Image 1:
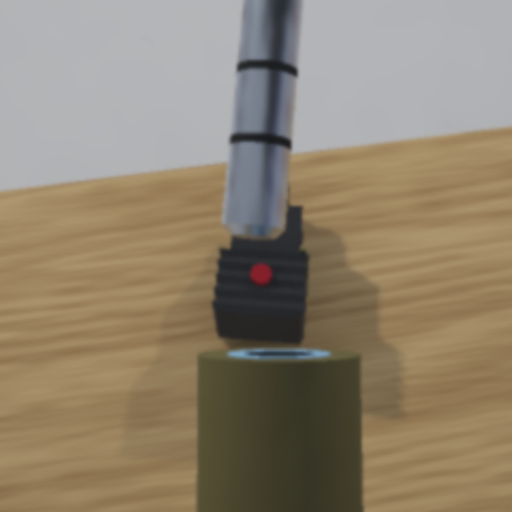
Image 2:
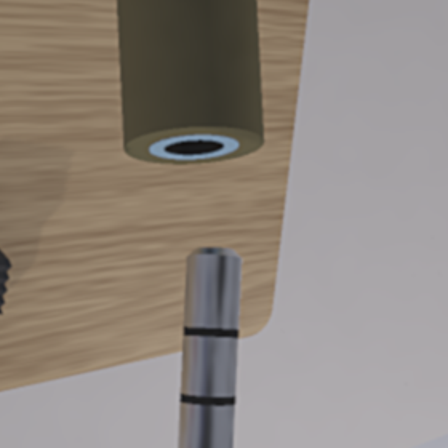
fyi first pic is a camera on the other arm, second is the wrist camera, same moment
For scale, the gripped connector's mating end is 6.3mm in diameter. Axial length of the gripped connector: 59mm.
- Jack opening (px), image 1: (279,354)
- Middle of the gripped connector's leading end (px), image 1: (252,237)
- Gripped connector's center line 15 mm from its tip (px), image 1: (265,91)
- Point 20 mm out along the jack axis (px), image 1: (277,149)
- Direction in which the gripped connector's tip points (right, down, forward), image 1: [-0.09, 0.98, -0.19]
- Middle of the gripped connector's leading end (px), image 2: (214,249)
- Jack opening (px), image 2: (194,147)
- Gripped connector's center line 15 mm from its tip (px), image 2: (208,380)
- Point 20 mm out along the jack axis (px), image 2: (203,326)
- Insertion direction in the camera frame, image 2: [-0.05, -1.00, 0.02]
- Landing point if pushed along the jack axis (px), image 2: (209,151)
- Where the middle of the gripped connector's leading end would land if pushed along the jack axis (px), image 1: (252,353)
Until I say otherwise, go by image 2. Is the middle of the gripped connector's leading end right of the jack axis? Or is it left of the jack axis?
Right
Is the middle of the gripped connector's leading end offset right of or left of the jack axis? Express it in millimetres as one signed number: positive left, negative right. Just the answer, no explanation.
-2
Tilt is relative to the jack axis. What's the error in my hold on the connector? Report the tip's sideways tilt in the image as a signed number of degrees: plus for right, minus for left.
6°
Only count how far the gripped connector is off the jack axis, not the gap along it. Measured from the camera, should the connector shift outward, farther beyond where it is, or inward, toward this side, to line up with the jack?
Inward
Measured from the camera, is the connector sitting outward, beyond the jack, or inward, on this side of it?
Outward
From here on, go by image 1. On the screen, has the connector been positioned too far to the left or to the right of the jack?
It has been positioned too far to the left.
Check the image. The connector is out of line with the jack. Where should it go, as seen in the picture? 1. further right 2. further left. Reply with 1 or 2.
1
